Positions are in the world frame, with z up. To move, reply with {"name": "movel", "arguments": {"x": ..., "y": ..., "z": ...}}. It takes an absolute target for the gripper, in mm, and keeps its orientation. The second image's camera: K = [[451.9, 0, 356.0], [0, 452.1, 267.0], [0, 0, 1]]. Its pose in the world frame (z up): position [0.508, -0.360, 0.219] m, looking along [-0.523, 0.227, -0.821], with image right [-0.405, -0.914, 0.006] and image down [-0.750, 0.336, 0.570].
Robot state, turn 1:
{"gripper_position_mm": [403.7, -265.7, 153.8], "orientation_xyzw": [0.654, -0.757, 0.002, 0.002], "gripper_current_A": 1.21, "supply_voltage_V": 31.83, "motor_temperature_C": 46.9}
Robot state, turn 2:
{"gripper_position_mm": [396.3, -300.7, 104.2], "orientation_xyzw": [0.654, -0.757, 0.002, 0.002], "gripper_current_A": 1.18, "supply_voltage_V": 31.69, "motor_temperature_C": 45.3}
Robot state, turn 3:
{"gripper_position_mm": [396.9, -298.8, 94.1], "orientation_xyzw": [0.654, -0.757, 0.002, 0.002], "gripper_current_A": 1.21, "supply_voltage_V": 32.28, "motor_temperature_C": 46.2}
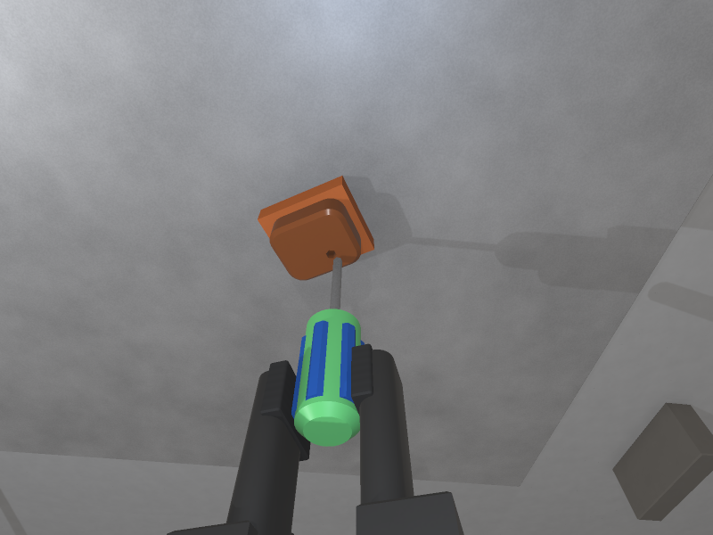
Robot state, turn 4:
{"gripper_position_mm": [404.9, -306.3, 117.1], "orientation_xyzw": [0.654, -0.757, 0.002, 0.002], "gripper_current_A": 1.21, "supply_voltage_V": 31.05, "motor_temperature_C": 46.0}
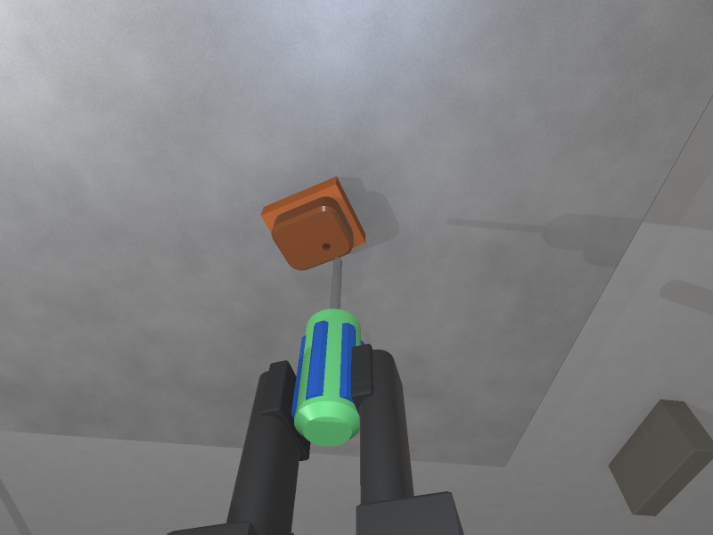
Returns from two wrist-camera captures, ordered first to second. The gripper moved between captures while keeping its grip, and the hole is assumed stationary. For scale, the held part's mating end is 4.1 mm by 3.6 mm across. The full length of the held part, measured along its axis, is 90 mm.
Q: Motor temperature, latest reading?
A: 46.0 C
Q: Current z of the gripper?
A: 117.1 mm
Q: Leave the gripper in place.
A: {"name": "movel", "arguments": {"x": 404.9, "y": -306.3, "z": 117.1}}
